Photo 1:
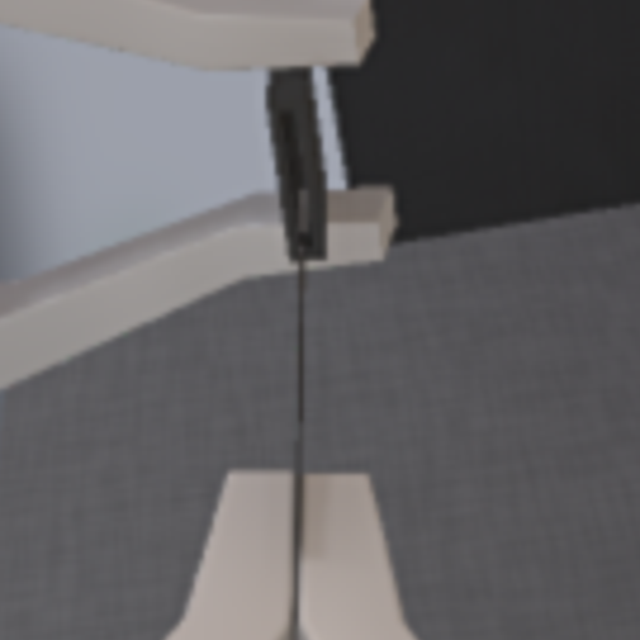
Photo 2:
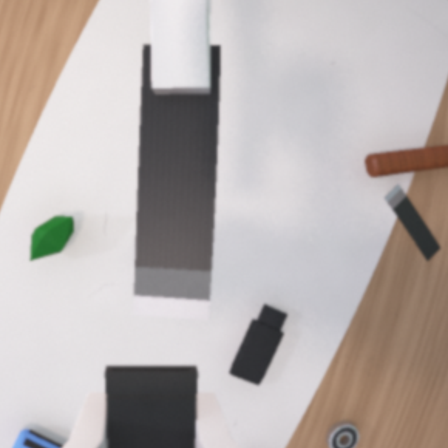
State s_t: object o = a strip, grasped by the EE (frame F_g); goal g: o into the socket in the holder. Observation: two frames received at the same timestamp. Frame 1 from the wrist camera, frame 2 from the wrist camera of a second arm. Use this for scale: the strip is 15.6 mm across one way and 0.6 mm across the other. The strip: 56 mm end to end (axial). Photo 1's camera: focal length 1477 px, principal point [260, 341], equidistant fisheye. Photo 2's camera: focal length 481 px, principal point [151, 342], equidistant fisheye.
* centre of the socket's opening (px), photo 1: [297, 181]
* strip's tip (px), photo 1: [302, 257]
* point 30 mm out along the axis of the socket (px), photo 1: [292, 305]
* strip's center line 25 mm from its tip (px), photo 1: [300, 385]
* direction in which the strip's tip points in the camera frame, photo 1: [0.03, -0.51, 0.86]
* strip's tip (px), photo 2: [170, 317]
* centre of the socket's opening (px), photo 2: [151, 368]
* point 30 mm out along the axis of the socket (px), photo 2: [151, 224]
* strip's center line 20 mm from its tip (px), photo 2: [175, 219]
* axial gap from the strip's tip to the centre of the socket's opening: 11.2 mm
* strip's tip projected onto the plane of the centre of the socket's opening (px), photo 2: [170, 368]
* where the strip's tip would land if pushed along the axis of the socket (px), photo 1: [303, 214]
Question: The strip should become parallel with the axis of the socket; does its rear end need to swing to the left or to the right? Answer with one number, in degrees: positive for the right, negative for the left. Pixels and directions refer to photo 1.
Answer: 0
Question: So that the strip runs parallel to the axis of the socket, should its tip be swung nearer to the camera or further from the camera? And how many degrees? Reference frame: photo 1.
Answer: 2 degrees further
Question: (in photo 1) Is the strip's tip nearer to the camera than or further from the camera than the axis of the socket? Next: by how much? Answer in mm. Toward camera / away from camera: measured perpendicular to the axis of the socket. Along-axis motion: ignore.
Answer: 3.9 mm further
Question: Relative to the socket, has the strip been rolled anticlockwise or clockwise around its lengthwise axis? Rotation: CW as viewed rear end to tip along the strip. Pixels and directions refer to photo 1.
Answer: clockwise
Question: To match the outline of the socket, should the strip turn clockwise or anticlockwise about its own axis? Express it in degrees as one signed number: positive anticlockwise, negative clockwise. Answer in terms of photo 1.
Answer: 9
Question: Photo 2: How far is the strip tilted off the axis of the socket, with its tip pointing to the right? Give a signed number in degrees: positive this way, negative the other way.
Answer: -2
